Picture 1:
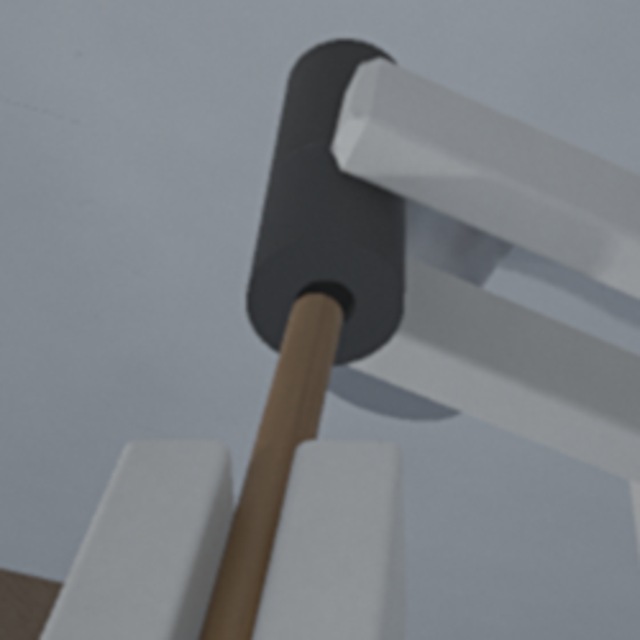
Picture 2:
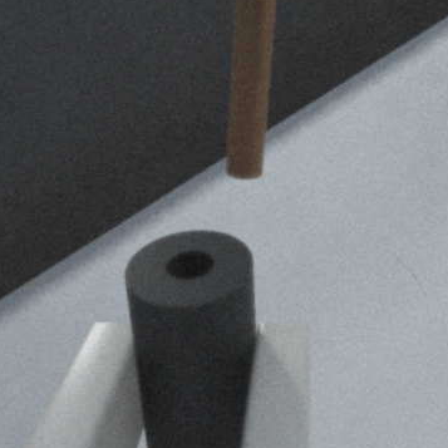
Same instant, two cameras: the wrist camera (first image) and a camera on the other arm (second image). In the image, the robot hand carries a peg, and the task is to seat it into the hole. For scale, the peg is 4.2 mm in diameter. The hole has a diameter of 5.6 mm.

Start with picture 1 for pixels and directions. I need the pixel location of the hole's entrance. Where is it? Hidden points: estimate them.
x=325, y=304
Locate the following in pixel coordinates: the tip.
x=316, y=316
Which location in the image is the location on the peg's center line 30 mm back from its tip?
x=248, y=591
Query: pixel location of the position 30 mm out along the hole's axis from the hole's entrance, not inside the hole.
x=298, y=578
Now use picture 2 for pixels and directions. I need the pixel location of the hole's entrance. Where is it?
x=190, y=264
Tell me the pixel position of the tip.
x=244, y=172
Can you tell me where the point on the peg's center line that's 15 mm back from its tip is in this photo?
x=252, y=43
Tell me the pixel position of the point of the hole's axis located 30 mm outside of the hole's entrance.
x=168, y=9
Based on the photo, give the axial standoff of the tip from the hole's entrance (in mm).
10.5 mm
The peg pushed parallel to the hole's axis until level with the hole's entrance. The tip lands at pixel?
x=247, y=250
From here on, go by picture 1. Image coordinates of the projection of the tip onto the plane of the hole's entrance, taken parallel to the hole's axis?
x=325, y=241
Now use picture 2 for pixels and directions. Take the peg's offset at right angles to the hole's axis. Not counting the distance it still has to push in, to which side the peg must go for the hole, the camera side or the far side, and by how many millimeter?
To the camera side, 1.7 mm.
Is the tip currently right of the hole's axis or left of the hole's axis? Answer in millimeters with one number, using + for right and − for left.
6.8
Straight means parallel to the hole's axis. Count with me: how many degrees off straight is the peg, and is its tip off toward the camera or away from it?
5.2 degrees, toward the camera.
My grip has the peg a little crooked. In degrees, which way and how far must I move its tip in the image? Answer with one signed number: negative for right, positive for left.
-6.2°
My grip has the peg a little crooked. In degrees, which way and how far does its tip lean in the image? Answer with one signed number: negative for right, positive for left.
6.2°
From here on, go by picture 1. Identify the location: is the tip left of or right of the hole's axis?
left
